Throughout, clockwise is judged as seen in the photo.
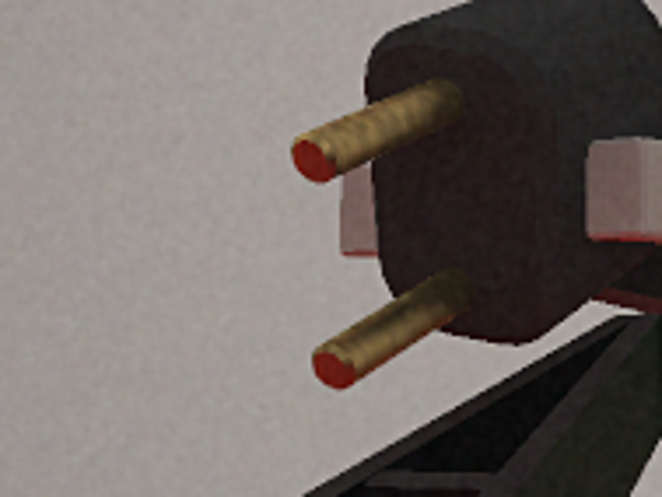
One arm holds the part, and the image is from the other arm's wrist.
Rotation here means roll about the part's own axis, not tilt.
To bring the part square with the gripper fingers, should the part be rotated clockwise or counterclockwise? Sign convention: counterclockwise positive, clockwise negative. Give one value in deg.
14.1
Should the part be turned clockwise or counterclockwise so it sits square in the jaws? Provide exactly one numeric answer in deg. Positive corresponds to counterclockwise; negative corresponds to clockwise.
14.1
